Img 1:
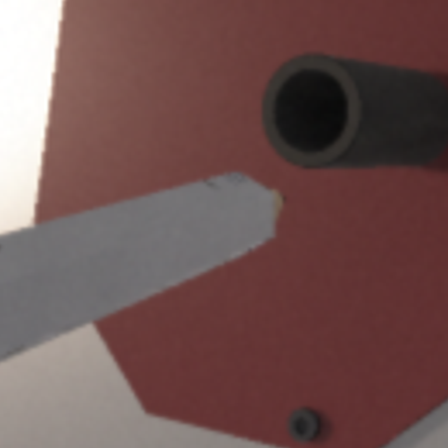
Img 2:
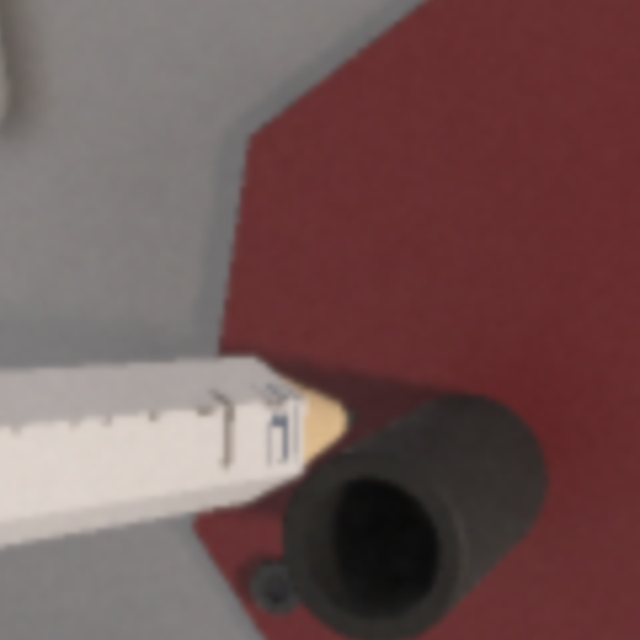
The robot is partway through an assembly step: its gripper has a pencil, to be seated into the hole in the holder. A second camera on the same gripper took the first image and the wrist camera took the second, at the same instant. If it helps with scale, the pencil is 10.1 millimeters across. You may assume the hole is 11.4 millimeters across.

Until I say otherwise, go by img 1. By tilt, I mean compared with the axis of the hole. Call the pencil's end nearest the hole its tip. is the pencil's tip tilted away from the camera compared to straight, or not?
yes
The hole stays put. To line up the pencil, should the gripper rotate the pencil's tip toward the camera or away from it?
Rotate the tip 11° toward the camera.
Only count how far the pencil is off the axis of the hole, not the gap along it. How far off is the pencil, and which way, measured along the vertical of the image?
12 mm toward the bottom
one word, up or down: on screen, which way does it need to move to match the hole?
up
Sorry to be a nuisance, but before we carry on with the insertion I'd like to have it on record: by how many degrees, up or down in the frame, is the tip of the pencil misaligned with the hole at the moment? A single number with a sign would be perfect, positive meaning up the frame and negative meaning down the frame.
+5°
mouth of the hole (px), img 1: [310, 110]
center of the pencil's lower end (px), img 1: [281, 198]
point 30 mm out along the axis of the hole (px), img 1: [180, 101]
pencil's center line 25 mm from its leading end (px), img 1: [206, 225]
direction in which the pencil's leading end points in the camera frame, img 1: [0.14, -0.07, 0.99]
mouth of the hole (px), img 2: [371, 549]
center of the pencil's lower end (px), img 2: [351, 417]
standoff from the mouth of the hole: 7 mm
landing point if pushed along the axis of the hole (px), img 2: [376, 403]
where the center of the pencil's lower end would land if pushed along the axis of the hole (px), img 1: [307, 197]
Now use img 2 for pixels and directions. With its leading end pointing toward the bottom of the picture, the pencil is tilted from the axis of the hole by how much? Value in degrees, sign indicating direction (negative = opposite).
+5
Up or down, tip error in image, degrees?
Down 5°
